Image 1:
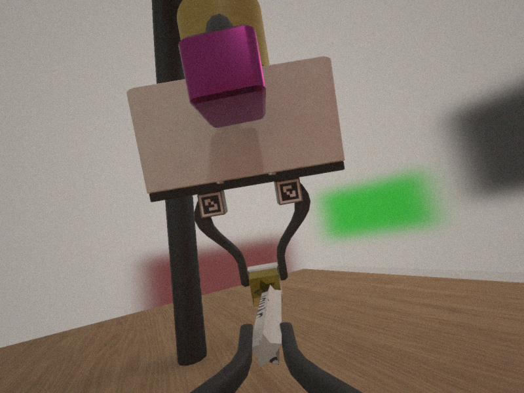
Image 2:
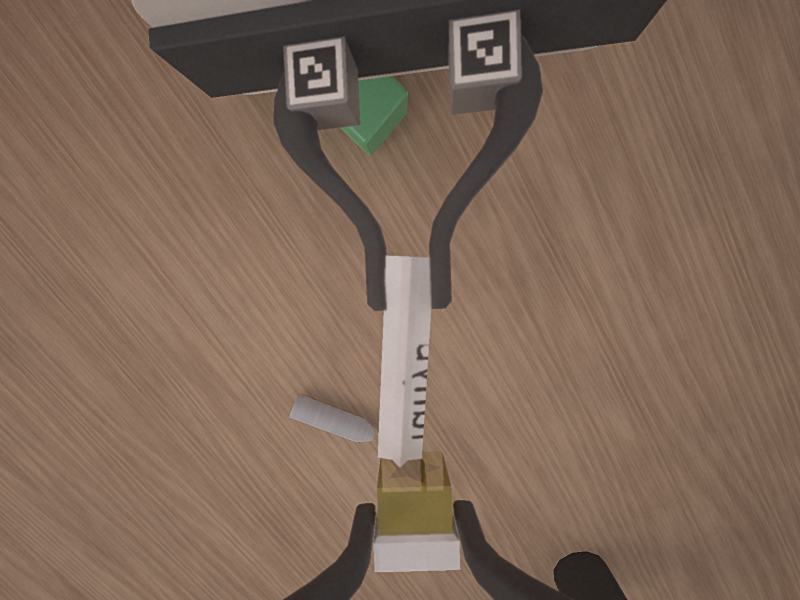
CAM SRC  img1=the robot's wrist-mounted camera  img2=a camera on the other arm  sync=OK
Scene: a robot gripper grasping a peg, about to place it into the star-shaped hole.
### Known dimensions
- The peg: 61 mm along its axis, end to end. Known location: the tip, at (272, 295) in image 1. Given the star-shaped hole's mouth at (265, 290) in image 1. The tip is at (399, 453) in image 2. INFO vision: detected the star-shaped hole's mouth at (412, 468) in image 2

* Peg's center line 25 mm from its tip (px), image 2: (403, 377)
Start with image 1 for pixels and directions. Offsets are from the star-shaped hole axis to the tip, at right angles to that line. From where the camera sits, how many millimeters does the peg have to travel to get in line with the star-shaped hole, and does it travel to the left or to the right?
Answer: 4 mm, to the left
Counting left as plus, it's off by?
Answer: -4 mm
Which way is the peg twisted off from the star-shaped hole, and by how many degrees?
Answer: Clockwise, 16°
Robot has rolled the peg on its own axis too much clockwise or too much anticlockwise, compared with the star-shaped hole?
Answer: clockwise
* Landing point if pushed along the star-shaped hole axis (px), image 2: (400, 465)
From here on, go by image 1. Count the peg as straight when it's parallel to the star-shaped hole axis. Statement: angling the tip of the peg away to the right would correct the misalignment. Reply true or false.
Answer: false
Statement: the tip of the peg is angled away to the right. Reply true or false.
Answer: true
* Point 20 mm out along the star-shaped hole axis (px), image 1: (267, 305)
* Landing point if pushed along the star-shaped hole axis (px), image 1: (271, 292)
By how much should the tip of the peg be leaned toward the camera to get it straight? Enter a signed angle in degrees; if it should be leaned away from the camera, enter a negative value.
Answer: 5°
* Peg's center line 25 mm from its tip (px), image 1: (270, 311)
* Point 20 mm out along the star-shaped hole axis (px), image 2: (410, 403)
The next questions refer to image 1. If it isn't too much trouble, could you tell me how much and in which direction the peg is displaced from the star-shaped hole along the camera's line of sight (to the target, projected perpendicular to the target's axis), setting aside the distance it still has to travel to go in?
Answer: 2 mm away from the camera
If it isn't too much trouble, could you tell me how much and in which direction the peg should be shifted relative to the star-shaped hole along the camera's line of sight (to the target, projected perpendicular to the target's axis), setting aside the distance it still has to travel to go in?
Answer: 2 mm toward the camera
